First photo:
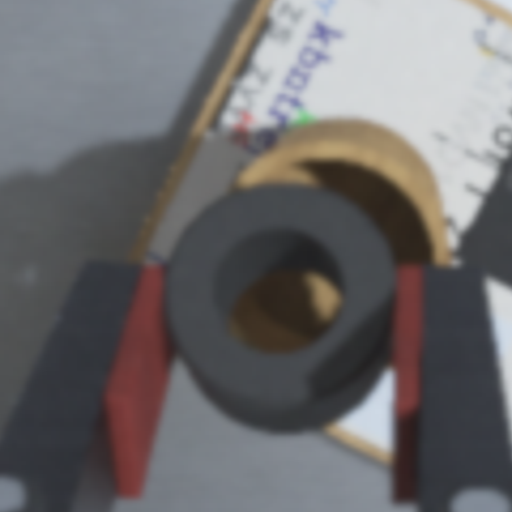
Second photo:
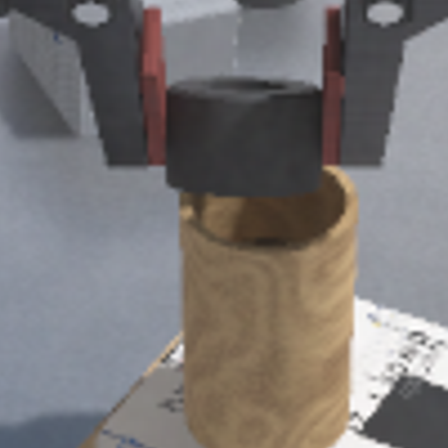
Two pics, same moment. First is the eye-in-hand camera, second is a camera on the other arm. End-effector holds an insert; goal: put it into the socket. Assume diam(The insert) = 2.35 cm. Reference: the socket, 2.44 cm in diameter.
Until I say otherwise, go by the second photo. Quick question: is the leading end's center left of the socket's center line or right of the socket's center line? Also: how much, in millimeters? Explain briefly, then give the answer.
Leading end at (243, 183), socket at (268, 198)
Gap along the axis ≈ 6.9 mm
Pushed straight in, it lands at (243, 220)
Its miss has a component of 25.1 px left
Scale that way ≈ 6.49 px/mm
Offset = 25.1 / 6.49 = 3.9 mm
Answer: left, 3.9 mm

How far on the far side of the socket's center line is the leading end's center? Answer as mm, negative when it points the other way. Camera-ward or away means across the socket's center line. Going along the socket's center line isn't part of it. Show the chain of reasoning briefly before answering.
Leading end at (243, 183), socket at (268, 198)
Gap along the axis ≈ 6.9 mm
Pushed straight in, it lands at (243, 220)
Its miss has a component of 21.7 px toward the camera
Scale that way ≈ 3.85 px/mm
Offset = 21.7 / 3.85 = 5.6 mm
Answer: -5.6

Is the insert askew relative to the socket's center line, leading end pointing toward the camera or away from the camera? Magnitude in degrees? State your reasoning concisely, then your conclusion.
If it were straight, the insert would be seen about 54° from end-on
It's seen about 80° from end-on
Its tail end leans 80 - 54 = 26° away from the camera, so its leading end points toward the camera
Answer: toward, 26 deg

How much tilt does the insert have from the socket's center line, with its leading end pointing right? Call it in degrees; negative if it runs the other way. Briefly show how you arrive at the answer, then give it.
Leading end at (243, 183)
10 mm back along its center line: (244, 118)
If it were straight, that would be at (243, 129)
The difference has a component of 1.1 px right
At about 6.7 px/mm, that's 1.1 / 6.7 = 0.2 mm
Its tail end leans asin(0.2 / 10) = 1° that way, so its leading end points left
Answer: -1

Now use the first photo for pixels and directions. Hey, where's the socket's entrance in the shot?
(326, 266)

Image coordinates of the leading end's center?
(287, 328)

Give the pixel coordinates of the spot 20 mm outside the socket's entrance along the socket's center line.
(315, 298)

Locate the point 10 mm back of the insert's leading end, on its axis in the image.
(281, 303)

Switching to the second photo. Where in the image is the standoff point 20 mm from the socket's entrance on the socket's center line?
(269, 90)

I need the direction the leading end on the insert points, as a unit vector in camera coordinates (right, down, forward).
[-0.02, 0.99, 0.17]

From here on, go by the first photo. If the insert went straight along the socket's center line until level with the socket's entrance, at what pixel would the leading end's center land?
(292, 316)
